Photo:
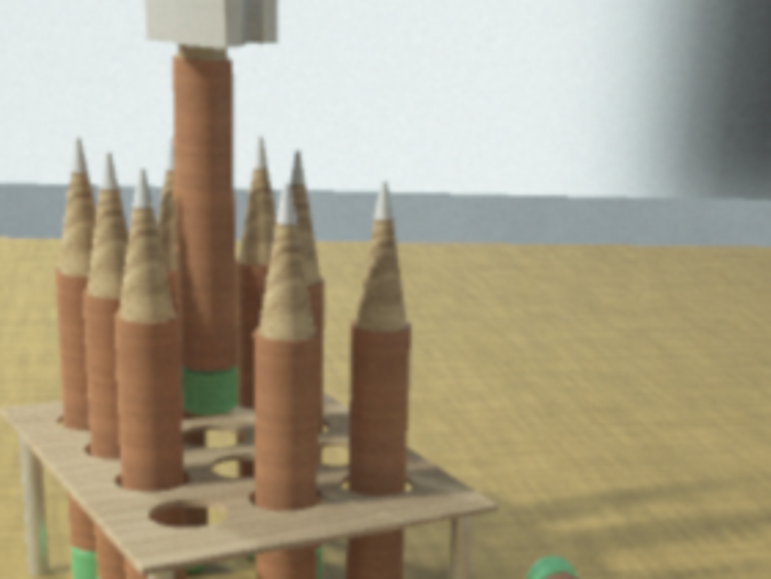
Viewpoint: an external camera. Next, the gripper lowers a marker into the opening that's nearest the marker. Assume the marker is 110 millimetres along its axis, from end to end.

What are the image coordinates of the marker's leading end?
(209, 408)

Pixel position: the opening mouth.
(212, 436)

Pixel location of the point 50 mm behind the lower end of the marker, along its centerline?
(205, 194)

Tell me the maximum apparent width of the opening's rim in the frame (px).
70 px

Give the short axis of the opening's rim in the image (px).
22 px

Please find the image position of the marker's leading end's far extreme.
(208, 400)

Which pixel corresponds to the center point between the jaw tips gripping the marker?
(214, 41)

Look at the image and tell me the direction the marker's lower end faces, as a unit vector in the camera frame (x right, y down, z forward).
[-0.08, 0.93, 0.35]

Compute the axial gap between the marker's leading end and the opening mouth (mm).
7.4 mm

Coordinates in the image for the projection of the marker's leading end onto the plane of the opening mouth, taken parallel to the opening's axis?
(209, 437)
